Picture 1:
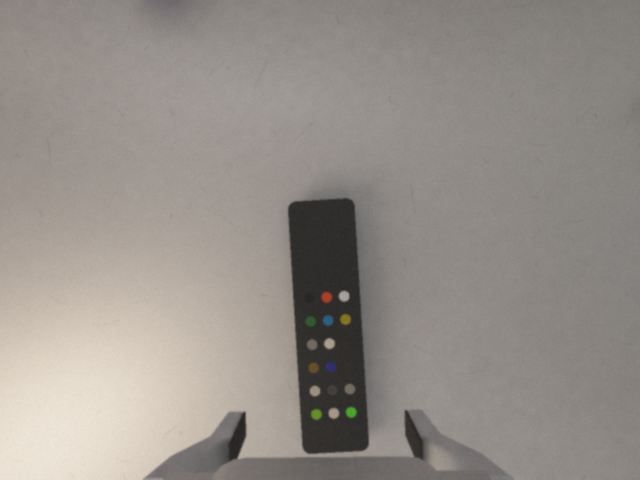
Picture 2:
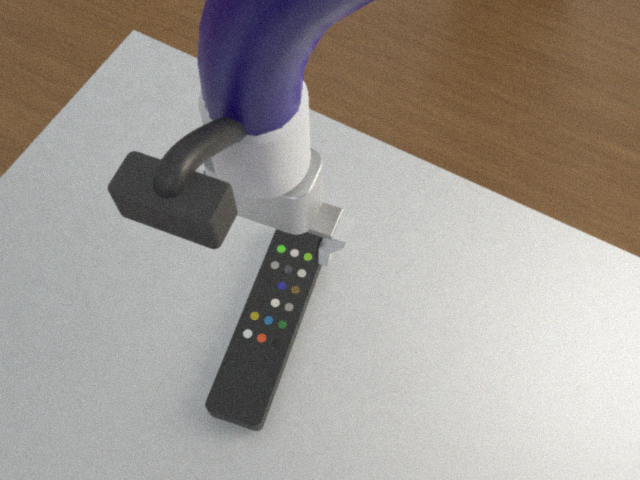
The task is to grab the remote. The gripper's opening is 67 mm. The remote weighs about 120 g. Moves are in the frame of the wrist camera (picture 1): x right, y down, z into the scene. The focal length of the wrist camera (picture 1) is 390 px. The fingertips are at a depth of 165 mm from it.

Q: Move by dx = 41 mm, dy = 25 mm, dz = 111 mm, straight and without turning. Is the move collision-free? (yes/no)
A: no

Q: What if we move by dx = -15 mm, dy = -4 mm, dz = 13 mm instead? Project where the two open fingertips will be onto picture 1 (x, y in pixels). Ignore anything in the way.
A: [218, 400] and [364, 399]

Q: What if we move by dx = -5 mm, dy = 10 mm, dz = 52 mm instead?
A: [255, 398] and [376, 397]

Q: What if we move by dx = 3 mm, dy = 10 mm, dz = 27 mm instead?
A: [263, 419] and [399, 417]

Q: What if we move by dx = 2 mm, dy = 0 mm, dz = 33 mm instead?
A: [263, 393] and [395, 391]
